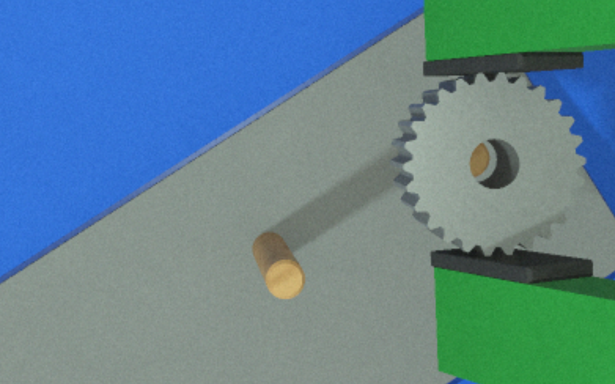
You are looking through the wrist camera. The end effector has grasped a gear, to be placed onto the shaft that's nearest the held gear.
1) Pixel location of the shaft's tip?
(471, 158)
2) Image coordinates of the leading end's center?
(473, 159)
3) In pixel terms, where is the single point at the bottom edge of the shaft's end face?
(471, 174)
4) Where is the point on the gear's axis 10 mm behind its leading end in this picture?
(488, 162)
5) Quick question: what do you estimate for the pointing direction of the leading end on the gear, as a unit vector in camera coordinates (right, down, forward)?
[-0.03, 0.05, 1.00]
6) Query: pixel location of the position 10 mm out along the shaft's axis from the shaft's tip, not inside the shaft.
(490, 163)
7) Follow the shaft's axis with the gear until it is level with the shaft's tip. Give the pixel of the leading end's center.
(470, 158)
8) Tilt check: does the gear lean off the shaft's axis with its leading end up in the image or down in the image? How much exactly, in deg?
2° down
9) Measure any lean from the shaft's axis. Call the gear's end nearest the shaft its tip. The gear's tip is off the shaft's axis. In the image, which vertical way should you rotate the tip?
Up
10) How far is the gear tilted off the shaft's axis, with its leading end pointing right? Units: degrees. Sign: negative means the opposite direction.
4
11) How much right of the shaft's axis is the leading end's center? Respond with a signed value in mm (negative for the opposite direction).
0
